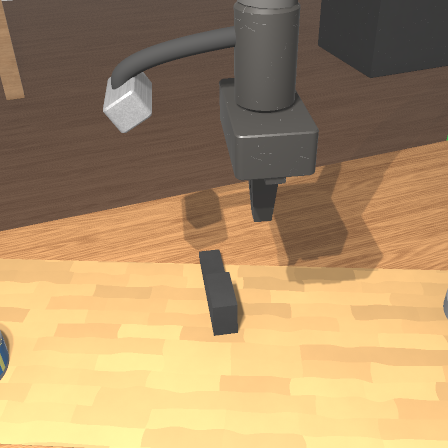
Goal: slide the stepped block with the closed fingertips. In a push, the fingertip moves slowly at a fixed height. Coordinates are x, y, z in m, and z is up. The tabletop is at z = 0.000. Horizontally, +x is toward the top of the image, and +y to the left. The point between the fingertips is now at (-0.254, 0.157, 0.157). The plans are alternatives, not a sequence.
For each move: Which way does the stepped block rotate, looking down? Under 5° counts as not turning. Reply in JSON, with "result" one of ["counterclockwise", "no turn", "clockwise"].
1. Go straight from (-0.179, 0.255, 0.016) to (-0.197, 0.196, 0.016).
{"result": "no turn"}
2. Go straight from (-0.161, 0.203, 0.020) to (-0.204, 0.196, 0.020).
{"result": "no turn"}
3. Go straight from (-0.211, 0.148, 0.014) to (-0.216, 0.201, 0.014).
{"result": "clockwise"}
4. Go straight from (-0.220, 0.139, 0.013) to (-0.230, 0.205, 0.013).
{"result": "clockwise"}
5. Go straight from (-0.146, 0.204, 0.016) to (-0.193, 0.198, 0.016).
{"result": "no turn"}
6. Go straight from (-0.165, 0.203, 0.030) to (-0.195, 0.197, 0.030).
{"result": "no turn"}
